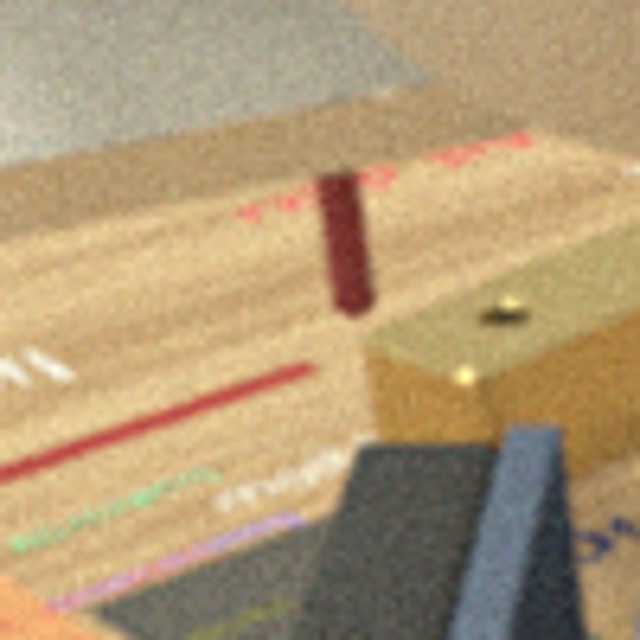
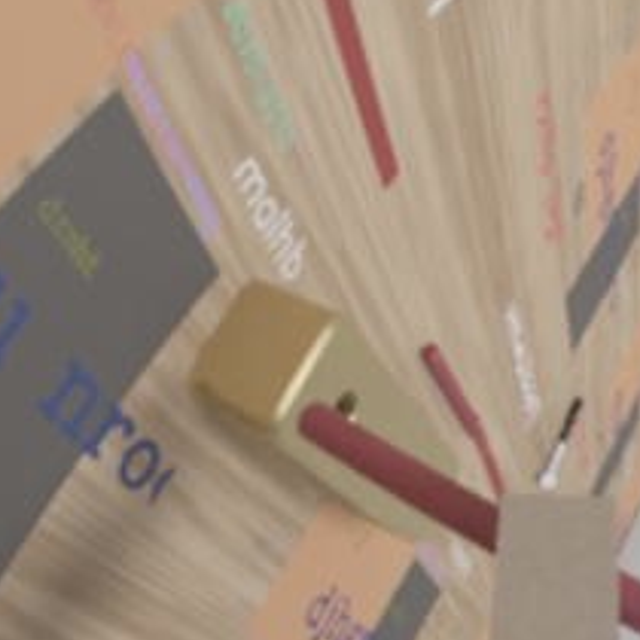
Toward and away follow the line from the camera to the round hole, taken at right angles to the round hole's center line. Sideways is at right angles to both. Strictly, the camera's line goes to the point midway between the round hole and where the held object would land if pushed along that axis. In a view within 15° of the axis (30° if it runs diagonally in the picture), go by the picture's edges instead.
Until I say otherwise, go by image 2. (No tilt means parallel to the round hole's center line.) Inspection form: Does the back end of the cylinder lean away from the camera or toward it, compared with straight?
The back end leans 4° toward the camera.

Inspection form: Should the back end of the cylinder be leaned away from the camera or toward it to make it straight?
The back end should be leaned 4° away from the camera.

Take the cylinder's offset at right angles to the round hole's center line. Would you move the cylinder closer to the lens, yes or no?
No

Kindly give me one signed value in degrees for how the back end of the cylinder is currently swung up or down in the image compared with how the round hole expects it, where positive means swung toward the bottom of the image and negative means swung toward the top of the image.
+5°

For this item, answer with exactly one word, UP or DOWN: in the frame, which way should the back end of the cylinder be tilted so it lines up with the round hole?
UP
